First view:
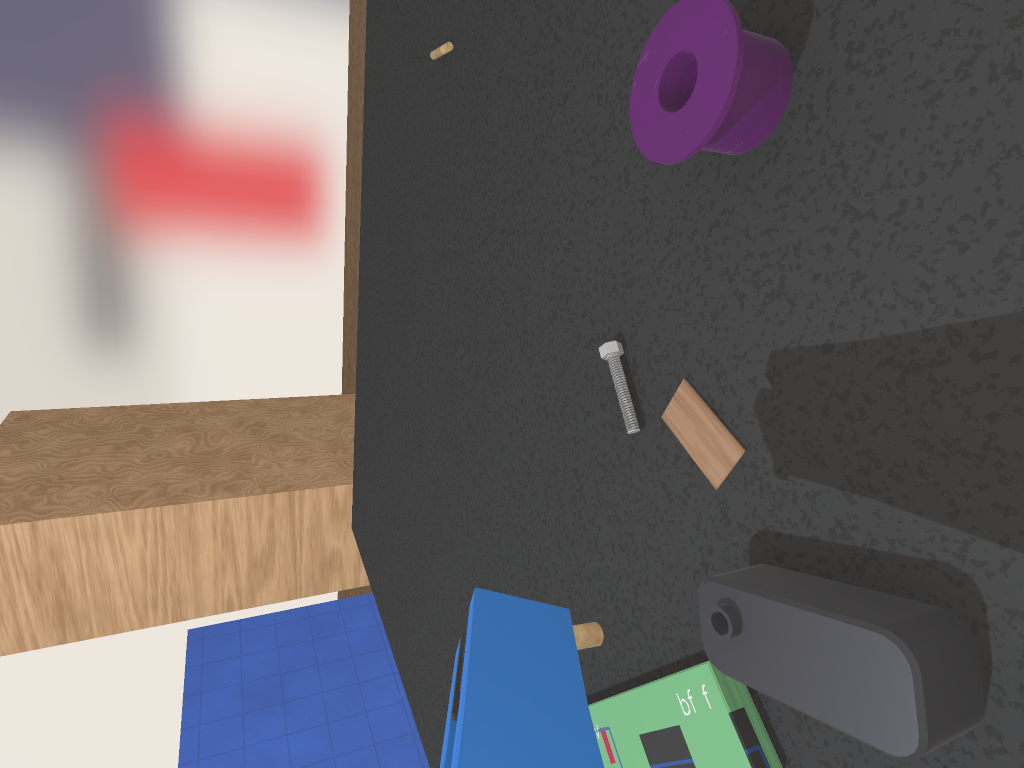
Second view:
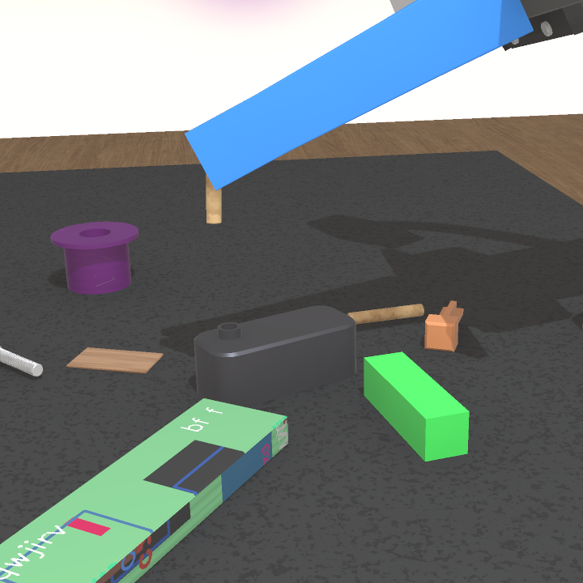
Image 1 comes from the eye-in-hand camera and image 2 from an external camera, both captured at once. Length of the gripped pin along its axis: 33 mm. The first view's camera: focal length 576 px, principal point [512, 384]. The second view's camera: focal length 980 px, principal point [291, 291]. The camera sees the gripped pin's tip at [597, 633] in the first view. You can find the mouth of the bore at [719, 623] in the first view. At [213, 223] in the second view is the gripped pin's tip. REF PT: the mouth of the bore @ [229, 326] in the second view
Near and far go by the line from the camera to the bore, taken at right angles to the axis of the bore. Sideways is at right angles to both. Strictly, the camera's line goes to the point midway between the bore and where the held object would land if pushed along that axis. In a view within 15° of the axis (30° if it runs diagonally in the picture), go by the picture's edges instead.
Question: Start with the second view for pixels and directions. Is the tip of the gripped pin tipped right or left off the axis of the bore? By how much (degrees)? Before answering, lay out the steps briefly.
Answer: Tip at [213, 223]
10 mm back along its center line: [213, 194]
If it were straight, that would be at [212, 195]
The difference has a component of 1.3 px right
At about 2.91 px/mm, that's 1.3 / 2.91 = 0.4 mm
Its back end leans asin(0.4 / 10) = 2° that way, so its tip points left
So: left, 2°
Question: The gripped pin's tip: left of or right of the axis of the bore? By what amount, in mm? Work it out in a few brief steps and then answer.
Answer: Tip at [213, 223], bore at [229, 326]
Gap along the axis ≈ 37.1 mm
Pushed straight in, it lands at [219, 322]
Its miss has a component of 9.7 px left
Scale that way ≈ 2.8 px/mm
Offset = 9.7 / 2.8 = 3.5 mm
So: left, 3.5 mm
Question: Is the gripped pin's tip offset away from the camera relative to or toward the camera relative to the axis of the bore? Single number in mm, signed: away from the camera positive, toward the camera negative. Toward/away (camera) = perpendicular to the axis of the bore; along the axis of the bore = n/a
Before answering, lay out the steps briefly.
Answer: The second view: tip at [213, 223], bore at [229, 326]
The first view: tip at [597, 633], bore at [719, 623]
Let g be the gap along the axis, d the offset away from the second view's camera, and s the offset to the right in the second view
s ≈ -3.5 mm
In the second view it looks 36.1 mm out along the axis: 0.93 g + 0.36 d = 36.1
In the first view it looks 27.4 mm out along the axis: 0.76 g - 0.52 d - 0.39 s = 27.4
Solving: g = 37.2 mm, d = 4.3 mm
So: 4.3
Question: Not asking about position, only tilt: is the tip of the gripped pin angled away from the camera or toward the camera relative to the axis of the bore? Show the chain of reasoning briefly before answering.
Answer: If it were straight, the gripped pin would be seen about 75° from end-on
It's seen about 84° from end-on
Its back end leans 84 - 75 = 9° away from the camera, so its tip points toward the camera
So: toward
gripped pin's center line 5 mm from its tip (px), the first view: [580, 636]
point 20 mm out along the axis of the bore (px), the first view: [659, 641]
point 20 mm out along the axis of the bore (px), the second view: [226, 273]
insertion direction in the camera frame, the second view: [0.03, 0.94, 0.33]
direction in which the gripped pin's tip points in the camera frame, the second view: [-0.01, 0.99, 0.17]
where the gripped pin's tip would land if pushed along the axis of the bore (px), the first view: [714, 601]
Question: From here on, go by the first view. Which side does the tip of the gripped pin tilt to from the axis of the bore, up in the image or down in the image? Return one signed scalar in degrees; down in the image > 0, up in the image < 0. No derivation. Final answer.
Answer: 4
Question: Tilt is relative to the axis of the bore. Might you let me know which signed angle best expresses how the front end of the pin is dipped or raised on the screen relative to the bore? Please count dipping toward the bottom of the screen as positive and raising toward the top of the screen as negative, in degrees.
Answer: +4°
